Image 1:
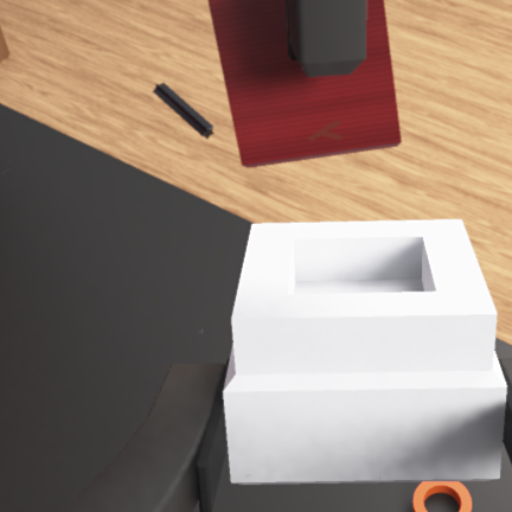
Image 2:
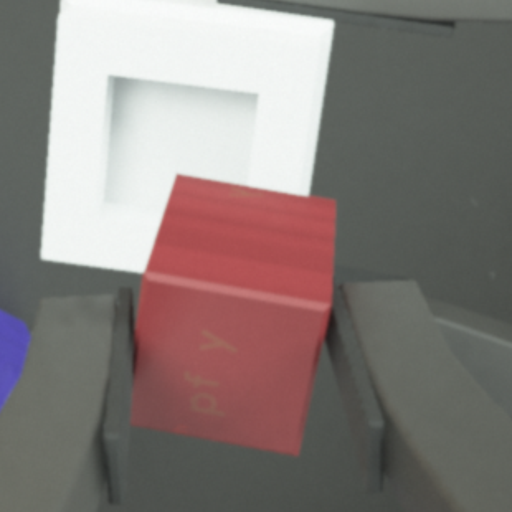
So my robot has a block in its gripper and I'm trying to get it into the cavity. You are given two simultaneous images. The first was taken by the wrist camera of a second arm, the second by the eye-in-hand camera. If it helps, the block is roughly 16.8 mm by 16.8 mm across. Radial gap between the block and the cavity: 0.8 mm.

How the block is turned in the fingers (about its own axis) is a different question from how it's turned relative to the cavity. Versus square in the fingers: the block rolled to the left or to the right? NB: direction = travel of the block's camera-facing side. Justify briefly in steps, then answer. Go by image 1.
Across its leading end, its midline runs from (256, 147) to (395, 127)
Square in the fingers, that would run from (256, 151) to (393, 124)
So it's rolled about 10° to the left
Final answer: left
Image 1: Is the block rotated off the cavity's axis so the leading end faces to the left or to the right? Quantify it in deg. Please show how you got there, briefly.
Leading end at (325, 137)
10 mm back along its center line: (310, 47)
If it were straight, that would be at (323, 46)
The difference has a component of 12.6 px to the left
At about 9.29 px/mm, that's 12.6 / 9.29 = 1.4 mm
Its back end leans asin(1.4 / 10) = 8° that way, so its leading end points to the right
Final answer: 8 degrees right
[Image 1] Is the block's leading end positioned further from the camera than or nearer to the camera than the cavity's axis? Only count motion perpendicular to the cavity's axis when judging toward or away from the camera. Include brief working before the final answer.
Image 1: leading end at (325, 137), cavity at (359, 263)
Image 2: leading end at (243, 254), cavity at (175, 157)
Let g be the gap along the axis, d the offset away from image 1's camera, and s the offset to the right in image 1
s ≈ -4.0 mm
In image 1 it looks 14.2 mm out along the axis: 0.92 g + 0.4 d + 0.01 s = 14.2
In image 2 it looks 10.6 mm across the axis (right is positive): -0.97 d - 0.24 s = 10.6
Solving: g = 19.8 mm, d = -9.9 mm
Final answer: nearer
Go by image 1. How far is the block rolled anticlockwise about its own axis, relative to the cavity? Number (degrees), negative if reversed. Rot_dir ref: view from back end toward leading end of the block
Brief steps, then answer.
Across its leading end, its midline runs from (256, 147) to (395, 127)
Matched to the cavity, that would run from (256, 148) to (394, 126)
So it's rolled about 2° clockwise
Final answer: -2
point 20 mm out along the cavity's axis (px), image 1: (358, 113)
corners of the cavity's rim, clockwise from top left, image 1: (293, 238), (422, 236), (436, 291), (287, 294)
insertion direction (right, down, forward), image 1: [0.03, 0.90, 0.44]
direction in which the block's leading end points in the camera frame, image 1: [0.16, 0.89, 0.42]
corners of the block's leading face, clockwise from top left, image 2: (180, 176), (329, 201), (303, 329), (162, 303)
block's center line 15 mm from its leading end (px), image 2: (230, 326)
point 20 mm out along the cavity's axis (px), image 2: (155, 207)
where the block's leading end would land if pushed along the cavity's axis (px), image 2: (252, 199)
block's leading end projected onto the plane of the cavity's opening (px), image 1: (329, 296)
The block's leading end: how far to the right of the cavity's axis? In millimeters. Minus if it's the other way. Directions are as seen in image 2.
10.4
